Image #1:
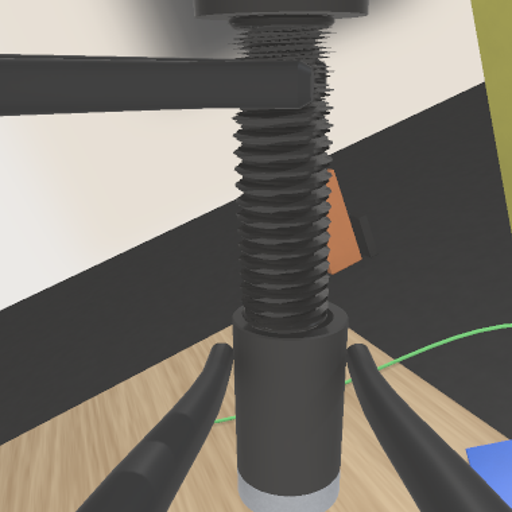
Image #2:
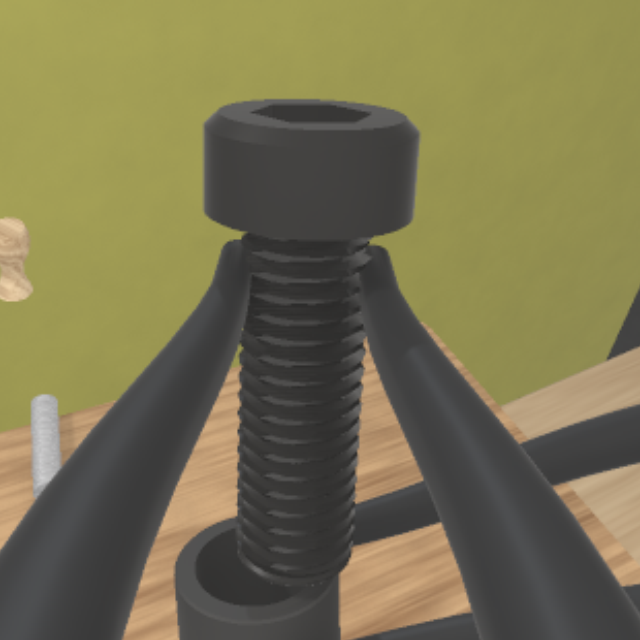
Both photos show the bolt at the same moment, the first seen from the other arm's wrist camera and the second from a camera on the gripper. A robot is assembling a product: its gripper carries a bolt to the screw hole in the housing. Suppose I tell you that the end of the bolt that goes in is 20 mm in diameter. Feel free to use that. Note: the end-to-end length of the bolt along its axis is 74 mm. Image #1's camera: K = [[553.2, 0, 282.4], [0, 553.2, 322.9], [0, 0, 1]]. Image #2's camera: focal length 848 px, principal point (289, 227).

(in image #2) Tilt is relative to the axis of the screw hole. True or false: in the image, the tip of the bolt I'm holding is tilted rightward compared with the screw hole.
False

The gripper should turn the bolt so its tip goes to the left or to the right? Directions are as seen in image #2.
So the tip goes to the right.

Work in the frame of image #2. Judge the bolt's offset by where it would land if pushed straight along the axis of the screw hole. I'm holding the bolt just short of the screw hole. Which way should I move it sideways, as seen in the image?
Left.
